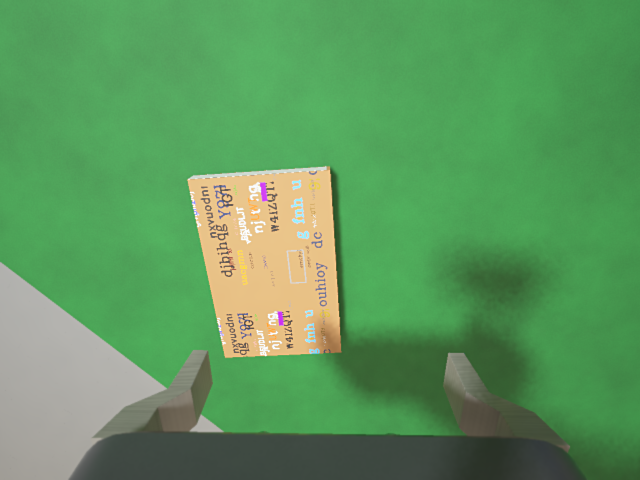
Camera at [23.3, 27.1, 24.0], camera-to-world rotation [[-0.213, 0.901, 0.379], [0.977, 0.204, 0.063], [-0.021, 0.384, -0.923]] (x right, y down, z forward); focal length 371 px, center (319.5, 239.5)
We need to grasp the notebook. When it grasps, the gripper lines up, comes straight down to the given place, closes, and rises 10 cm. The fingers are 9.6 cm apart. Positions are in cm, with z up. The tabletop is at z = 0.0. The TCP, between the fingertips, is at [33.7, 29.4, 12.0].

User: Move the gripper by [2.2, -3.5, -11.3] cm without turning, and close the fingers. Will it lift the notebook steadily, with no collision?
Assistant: Yes

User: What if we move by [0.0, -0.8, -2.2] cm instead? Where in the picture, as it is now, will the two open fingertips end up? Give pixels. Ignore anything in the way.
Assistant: [206, 331] and [414, 332]

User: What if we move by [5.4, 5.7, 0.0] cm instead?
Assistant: [317, 476] and [521, 479]
